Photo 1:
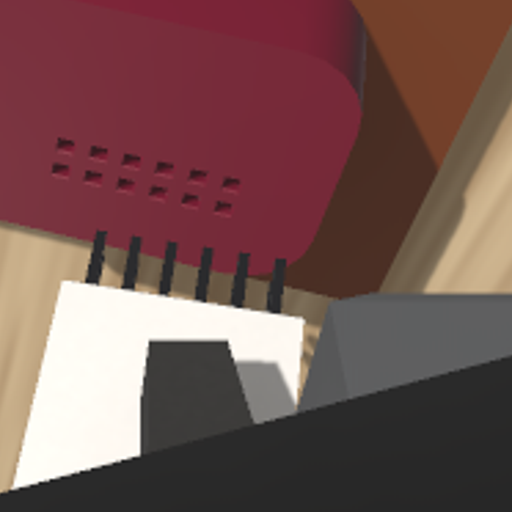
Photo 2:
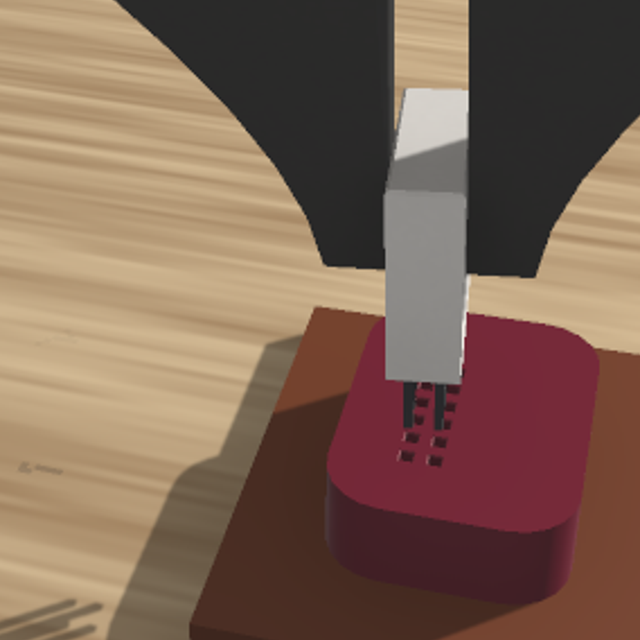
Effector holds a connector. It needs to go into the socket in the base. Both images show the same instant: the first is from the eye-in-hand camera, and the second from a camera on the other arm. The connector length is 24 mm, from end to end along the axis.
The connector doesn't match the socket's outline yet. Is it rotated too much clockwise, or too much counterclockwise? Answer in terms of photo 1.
It's rotated too much counterclockwise.
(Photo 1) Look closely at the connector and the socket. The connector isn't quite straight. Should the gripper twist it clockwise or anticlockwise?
clockwise
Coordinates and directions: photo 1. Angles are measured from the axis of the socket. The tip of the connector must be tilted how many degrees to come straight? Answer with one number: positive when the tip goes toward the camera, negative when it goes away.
-2°
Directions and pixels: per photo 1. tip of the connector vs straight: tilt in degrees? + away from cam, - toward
-2°
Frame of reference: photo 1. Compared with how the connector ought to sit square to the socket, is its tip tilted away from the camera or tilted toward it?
Toward it
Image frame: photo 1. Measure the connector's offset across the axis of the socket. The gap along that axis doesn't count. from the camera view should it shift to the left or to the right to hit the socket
to the left
